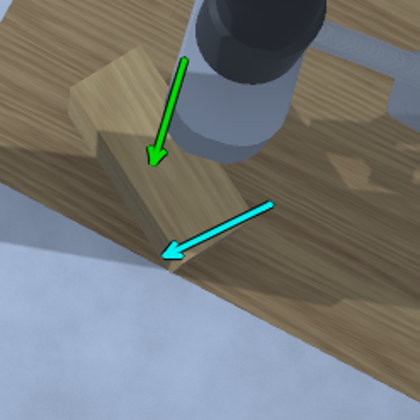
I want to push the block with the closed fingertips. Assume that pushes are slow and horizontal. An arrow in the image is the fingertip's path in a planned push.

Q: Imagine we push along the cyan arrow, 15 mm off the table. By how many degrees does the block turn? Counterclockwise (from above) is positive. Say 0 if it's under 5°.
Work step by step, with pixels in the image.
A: The push goes from (270, 204) to (165, 255).
In the image, it goes mostly left.
The center of mass is at (155, 162). Projected to the push's height, it's at (152, 168).
The push's line passes below the center of mass.
Pushing left, below the center of mass, turns it clockwise.
Answer: -39
